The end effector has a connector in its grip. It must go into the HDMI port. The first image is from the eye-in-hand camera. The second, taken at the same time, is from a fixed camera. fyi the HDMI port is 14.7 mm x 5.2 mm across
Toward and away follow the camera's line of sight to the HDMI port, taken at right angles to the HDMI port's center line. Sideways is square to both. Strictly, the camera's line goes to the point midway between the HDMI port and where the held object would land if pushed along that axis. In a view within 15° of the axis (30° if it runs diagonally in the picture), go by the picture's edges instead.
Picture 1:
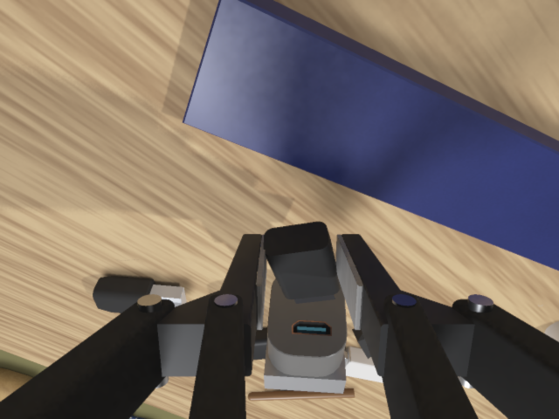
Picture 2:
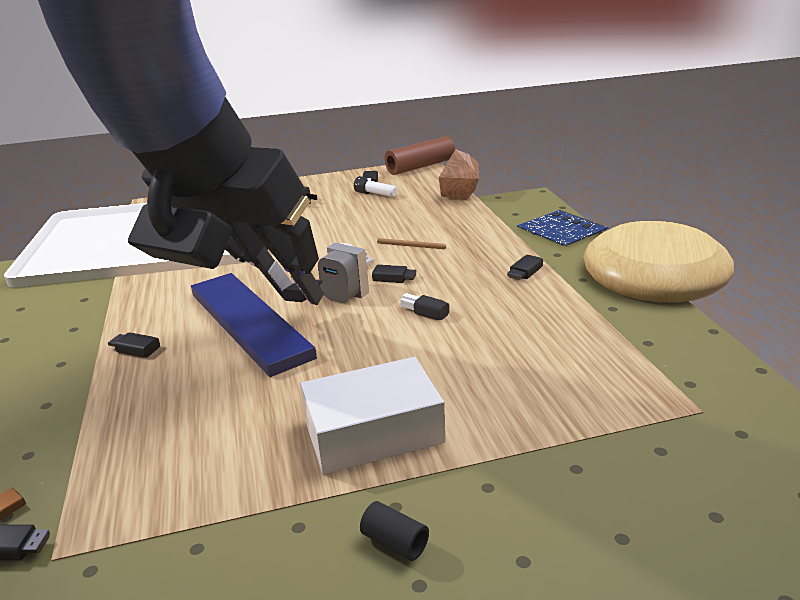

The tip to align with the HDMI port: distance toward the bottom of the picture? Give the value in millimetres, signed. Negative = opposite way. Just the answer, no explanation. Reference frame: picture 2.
0

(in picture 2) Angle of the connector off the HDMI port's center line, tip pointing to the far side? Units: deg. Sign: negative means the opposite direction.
16

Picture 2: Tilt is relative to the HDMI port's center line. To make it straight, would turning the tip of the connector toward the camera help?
Yes

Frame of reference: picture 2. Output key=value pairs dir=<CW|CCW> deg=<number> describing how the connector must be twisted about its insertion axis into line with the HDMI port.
dir=CW deg=4

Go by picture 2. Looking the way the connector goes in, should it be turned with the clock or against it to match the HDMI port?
With it

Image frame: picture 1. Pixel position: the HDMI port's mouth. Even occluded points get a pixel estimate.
(311, 327)

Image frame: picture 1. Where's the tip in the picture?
(315, 296)

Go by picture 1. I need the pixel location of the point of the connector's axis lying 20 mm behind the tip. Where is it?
(305, 268)

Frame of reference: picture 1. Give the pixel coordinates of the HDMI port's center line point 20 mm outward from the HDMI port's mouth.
(314, 298)

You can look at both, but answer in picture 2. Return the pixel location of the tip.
(315, 281)

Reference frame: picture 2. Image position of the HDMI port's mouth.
(330, 271)

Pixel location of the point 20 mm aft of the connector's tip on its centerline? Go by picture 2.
(303, 289)

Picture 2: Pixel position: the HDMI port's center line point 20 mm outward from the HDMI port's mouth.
(315, 281)

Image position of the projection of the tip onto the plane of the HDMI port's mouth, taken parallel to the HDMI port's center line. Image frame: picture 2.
(330, 271)

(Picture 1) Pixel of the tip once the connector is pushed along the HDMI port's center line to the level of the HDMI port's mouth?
(311, 327)
